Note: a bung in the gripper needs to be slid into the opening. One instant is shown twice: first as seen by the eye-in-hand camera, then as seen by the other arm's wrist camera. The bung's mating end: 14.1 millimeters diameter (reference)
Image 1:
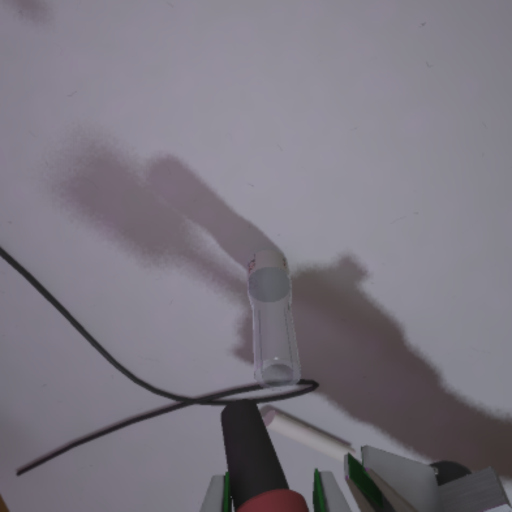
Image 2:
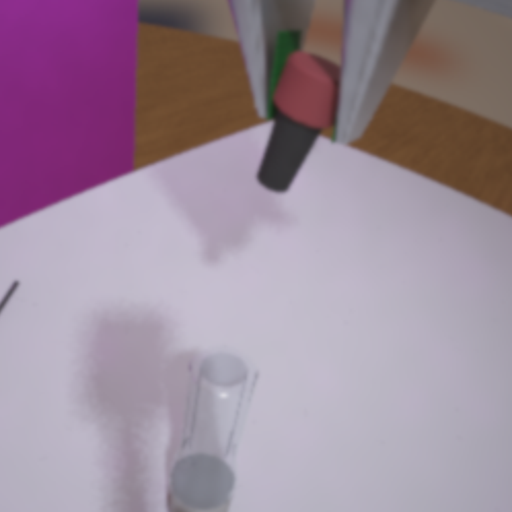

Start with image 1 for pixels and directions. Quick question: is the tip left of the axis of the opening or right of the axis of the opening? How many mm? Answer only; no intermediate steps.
Left, 14 mm
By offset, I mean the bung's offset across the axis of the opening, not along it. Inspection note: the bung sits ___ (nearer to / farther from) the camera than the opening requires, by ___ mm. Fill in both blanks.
Nearer to, 39 mm
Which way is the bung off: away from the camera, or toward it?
toward
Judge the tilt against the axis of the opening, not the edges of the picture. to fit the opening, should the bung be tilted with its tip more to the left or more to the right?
right
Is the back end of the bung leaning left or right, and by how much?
Right, 14°
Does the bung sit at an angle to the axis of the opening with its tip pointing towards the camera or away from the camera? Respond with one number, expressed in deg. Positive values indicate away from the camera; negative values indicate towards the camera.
-1
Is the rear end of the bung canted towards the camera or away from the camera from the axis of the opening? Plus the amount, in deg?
Away, 1°
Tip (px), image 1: [239, 412]
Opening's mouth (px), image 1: [277, 375]
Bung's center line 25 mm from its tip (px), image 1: [263, 506]
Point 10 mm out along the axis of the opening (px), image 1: [279, 395]
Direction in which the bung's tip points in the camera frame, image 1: [-0.27, -0.42, 0.87]
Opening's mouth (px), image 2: [224, 369]
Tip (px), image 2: [272, 181]
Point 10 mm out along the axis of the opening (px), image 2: [228, 345]
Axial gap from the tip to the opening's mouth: 44 mm
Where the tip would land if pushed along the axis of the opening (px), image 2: [253, 292]
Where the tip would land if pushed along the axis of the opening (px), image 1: [240, 310]
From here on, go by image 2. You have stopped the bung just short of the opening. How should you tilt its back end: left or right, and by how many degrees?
Left, 12°
